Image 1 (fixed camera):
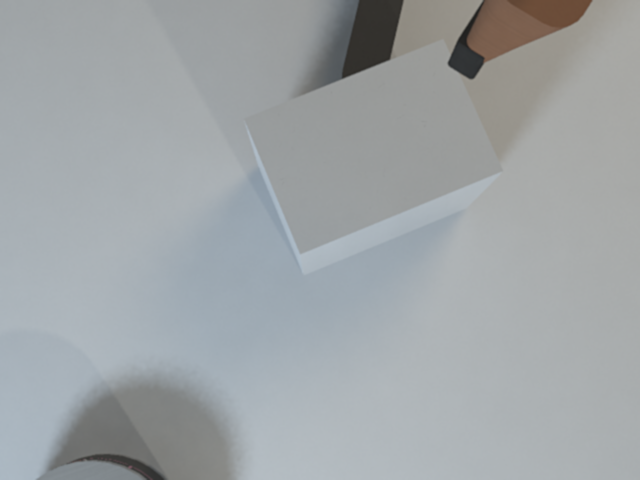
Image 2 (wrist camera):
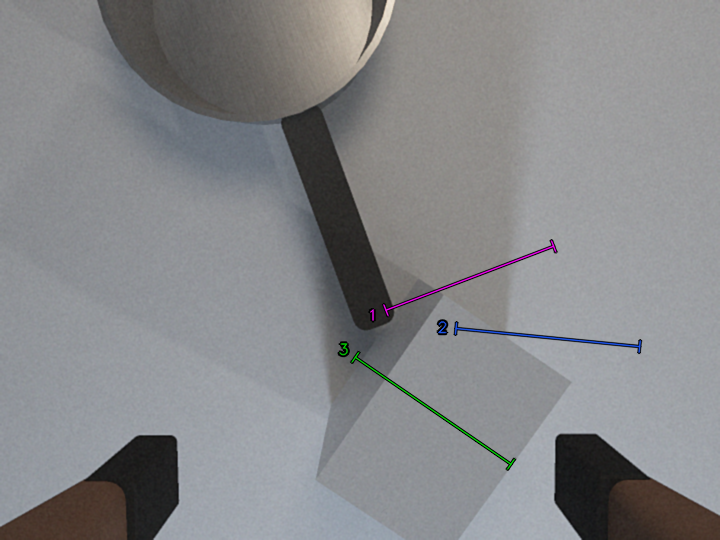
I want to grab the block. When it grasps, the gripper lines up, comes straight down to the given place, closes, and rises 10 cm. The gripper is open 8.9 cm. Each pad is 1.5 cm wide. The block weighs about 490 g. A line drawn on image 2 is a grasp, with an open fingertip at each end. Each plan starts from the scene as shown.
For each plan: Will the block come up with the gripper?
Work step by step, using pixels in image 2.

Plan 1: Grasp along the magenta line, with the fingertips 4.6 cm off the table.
Open fingertips: (385, 310) and (553, 246)
Way in: clear.
The fingers overlap it by 4.4 cm from their tips.
They only catch its edge, so the first finger pushes it aside.
Answer: No

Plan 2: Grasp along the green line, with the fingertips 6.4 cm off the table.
Open fingertips: (355, 357) and (510, 464)
Way in: clear.
The fingers overlap it by 2.5 cm from their tips.
Width at the pads: 6.3 cm
Once gripped, the pads press on it head-on.
Weight: about 490 g
Center of mass: (427, 396), 0.1 cm horizontally from the middle of where it's gripped
The pads can hold that.
Answer: Yes
